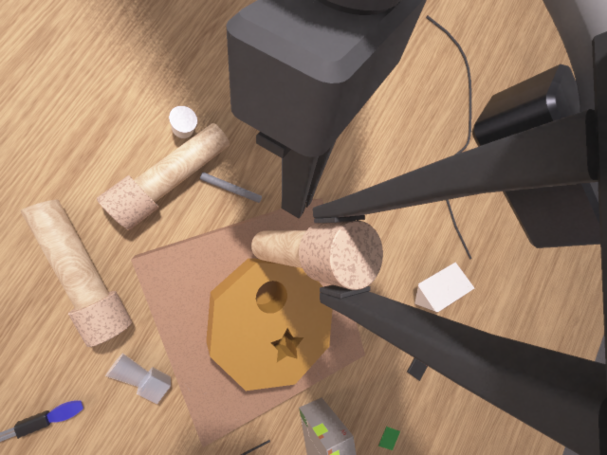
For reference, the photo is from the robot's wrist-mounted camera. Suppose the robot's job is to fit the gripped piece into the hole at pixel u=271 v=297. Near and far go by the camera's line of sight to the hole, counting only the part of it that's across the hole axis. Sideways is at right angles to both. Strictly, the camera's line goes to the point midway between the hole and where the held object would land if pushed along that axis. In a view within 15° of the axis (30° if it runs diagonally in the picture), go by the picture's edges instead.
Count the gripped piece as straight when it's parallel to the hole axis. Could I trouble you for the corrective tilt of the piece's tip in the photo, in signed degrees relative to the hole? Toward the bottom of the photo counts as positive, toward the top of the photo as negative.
-6°
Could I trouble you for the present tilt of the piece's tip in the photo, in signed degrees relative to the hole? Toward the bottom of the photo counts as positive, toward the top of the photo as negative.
+6°
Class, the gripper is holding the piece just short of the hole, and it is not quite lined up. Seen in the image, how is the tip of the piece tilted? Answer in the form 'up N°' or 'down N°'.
down 6°
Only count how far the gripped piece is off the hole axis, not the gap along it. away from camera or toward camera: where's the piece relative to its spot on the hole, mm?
toward camera, 26.4 mm
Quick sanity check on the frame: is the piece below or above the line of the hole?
Above
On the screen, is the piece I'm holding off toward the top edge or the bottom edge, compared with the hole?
top
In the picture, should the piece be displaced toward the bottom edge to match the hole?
Yes
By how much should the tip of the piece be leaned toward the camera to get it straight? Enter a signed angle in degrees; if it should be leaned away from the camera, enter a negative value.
-6°
